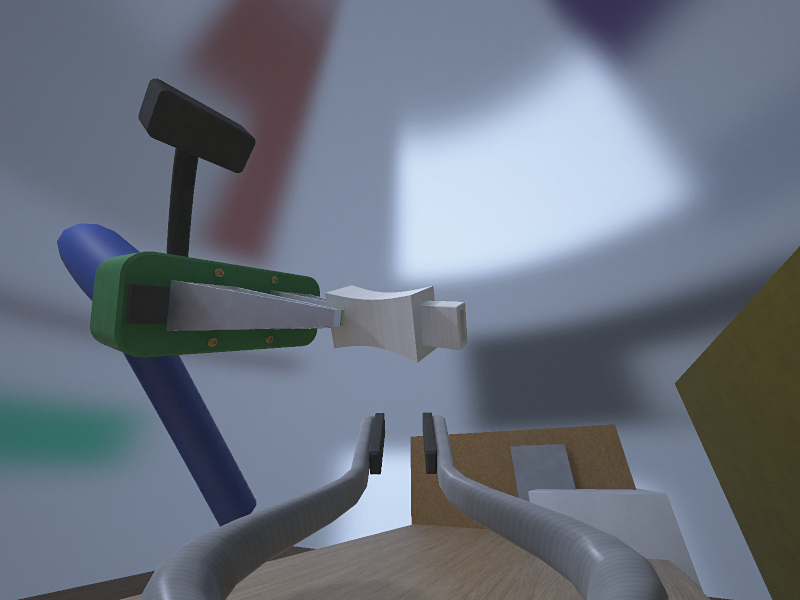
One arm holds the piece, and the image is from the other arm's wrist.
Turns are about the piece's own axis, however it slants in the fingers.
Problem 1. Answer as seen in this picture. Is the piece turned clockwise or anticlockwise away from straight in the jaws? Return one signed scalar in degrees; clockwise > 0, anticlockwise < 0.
-17
